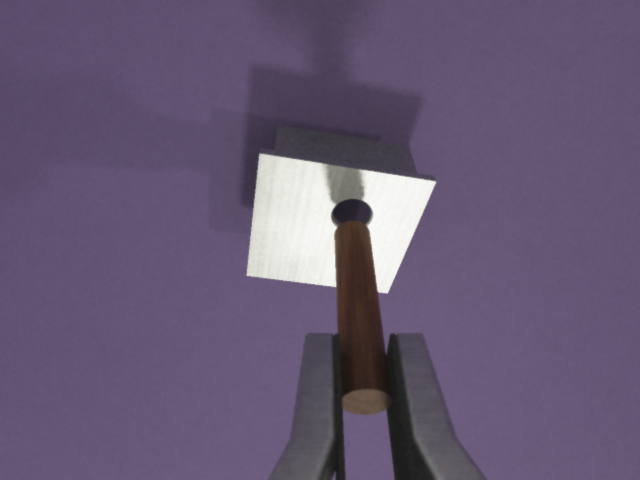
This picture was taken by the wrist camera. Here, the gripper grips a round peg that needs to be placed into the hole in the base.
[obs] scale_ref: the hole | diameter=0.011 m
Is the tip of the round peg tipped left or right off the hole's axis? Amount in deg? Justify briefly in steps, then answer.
Tip at [352, 234]
30 mm back along its center line: [359, 327]
If it were straight, that would be at [359, 327]
The difference has a component of 0.0 px right
At about 4.69 px/mm, that's 0.0 / 4.69 = 0.0 mm
Its back end leans asin(0.0 / 30) = 0° that way
Final answer: 0°

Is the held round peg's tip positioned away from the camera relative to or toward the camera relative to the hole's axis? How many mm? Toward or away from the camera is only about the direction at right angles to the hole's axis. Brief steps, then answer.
Tip at [352, 234], hole at [351, 215]
Gap along the axis ≈ 9.0 mm
Pushed straight in, it lands at [350, 213]
Its miss has a component of 2.5 px toward the camera
Scale that way ≈ 2.78 px/mm
Offset = 2.5 / 2.78 = 0.9 mm
Final answer: Toward, 0.9 mm

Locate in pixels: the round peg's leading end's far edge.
[353, 247]

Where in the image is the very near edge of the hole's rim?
[350, 200]

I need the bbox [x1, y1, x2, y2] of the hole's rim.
[332, 200, 371, 230]

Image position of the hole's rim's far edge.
[353, 230]

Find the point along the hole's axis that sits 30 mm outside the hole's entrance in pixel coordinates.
[359, 297]

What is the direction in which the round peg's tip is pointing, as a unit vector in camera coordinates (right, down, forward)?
[0.00, -0.67, 0.74]
